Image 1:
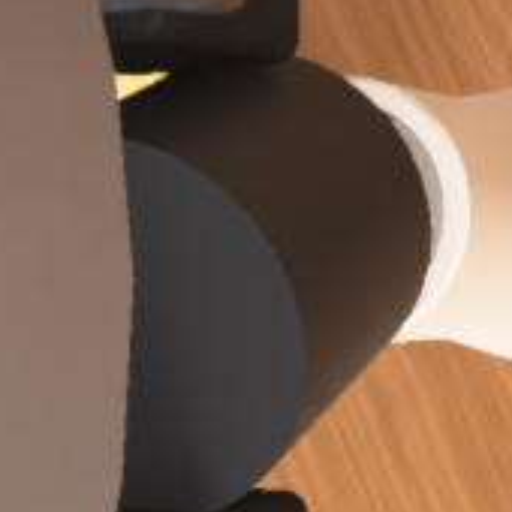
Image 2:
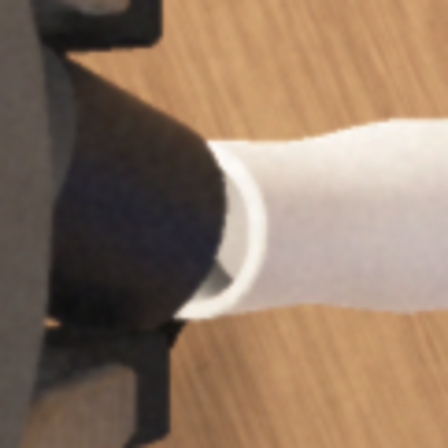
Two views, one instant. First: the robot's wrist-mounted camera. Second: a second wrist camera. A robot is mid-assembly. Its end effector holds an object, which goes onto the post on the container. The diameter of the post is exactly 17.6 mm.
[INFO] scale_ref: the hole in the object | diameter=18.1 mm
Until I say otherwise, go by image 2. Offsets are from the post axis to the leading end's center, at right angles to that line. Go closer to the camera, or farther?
Farther.
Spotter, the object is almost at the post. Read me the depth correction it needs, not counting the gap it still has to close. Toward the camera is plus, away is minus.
-0.7 mm
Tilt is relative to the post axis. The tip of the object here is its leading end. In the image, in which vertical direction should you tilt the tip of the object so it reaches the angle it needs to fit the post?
Up
